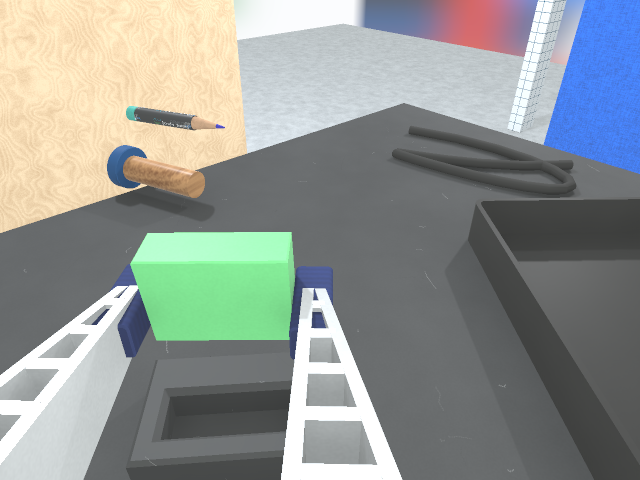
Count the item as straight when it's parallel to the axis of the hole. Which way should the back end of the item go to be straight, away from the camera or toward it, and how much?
Away from the camera, 1.6 degrees.
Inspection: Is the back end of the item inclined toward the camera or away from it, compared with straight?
The back end is inclined 1.6° toward the camera.
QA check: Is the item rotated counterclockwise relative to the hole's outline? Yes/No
No
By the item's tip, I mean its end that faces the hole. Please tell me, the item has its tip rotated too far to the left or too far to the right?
Too far to the right.
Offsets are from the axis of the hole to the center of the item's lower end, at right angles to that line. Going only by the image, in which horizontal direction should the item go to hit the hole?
Leftward
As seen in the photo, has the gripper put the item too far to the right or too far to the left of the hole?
It has put it too far to the right.
